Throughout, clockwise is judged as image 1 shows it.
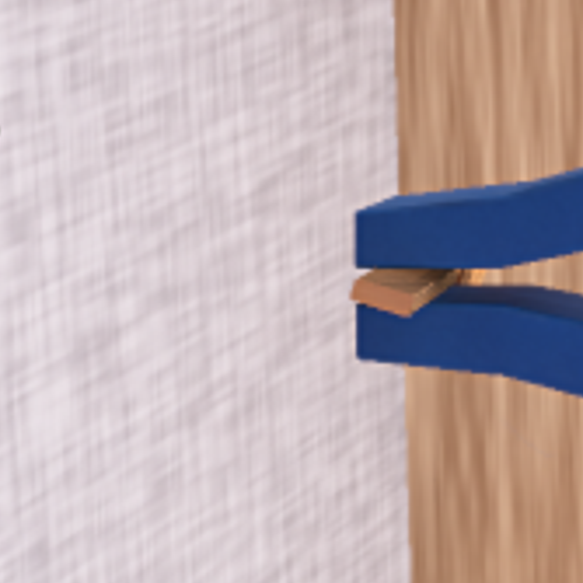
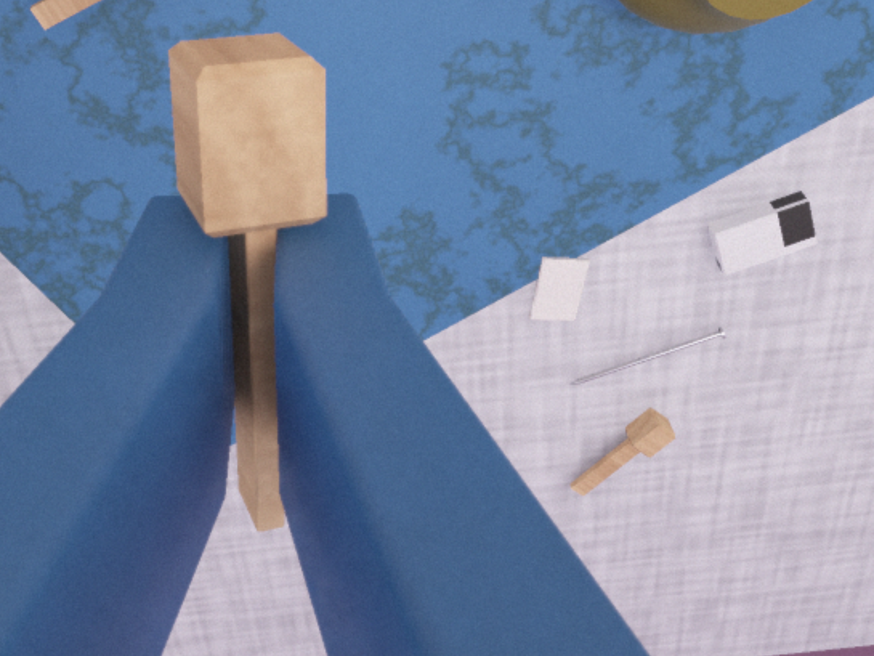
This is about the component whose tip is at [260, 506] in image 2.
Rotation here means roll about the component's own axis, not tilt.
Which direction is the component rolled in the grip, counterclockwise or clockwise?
clockwise
